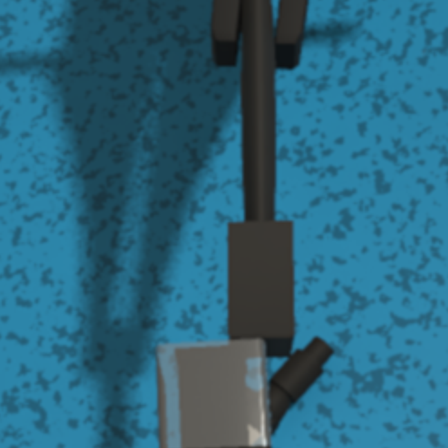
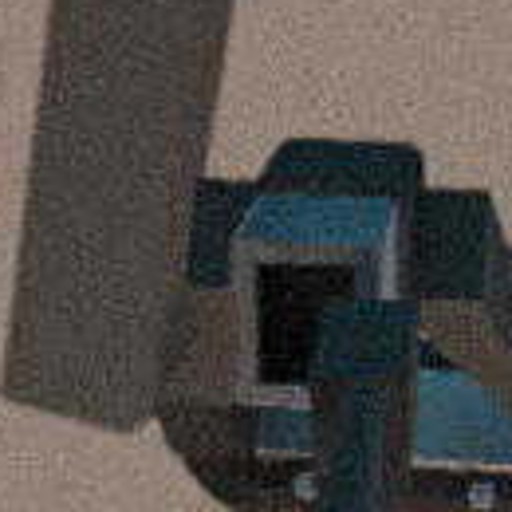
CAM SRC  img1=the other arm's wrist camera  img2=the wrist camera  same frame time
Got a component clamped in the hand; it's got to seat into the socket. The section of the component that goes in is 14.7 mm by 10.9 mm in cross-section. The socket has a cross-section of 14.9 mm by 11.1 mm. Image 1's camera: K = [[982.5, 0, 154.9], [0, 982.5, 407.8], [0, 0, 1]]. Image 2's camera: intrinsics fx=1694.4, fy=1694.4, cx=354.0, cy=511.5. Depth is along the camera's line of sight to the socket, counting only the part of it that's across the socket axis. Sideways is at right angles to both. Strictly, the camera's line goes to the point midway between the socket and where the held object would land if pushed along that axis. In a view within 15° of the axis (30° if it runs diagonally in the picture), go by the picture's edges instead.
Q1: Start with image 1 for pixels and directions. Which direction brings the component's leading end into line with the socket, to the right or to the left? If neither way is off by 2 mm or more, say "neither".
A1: Left
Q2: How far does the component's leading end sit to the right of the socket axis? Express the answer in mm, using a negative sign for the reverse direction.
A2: 9
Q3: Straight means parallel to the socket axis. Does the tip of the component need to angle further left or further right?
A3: Further right
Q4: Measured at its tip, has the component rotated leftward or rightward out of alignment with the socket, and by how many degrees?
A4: Leftward, 3°
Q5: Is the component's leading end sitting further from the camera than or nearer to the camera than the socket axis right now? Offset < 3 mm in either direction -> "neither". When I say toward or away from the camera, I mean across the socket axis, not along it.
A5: neither
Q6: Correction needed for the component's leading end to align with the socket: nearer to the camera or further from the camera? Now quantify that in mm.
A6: 2 mm further
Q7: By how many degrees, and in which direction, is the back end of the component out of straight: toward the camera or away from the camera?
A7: 5°, toward the camera
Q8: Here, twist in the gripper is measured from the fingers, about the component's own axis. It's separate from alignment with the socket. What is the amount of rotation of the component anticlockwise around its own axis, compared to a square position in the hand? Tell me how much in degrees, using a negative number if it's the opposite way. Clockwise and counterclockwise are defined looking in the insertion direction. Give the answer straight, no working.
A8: 1
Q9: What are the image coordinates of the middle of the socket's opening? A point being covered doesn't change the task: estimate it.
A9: (211, 361)
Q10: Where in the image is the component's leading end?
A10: (261, 348)
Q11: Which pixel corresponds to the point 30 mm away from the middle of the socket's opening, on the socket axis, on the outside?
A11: (204, 204)
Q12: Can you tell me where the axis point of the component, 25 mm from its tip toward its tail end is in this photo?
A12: (259, 209)
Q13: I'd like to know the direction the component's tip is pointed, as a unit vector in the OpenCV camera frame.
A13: [-0.01, 0.98, -0.19]
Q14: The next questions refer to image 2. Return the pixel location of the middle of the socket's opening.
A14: (304, 326)
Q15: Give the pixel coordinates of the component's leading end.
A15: (373, 352)
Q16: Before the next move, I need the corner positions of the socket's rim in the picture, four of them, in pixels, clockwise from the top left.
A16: (257, 265), (350, 269), (350, 386), (260, 380)
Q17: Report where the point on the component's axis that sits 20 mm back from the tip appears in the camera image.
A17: (359, 434)
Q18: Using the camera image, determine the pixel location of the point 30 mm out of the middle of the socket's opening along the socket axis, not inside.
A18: (258, 429)
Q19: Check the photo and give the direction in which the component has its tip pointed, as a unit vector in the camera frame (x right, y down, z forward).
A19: [0.09, -0.53, 0.84]
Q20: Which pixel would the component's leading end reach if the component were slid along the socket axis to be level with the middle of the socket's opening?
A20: (374, 349)
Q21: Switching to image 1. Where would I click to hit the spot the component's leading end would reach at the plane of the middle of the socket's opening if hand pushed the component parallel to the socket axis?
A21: (261, 353)
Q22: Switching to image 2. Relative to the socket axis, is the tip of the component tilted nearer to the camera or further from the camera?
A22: Nearer
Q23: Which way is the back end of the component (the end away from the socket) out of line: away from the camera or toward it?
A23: Away from the camera
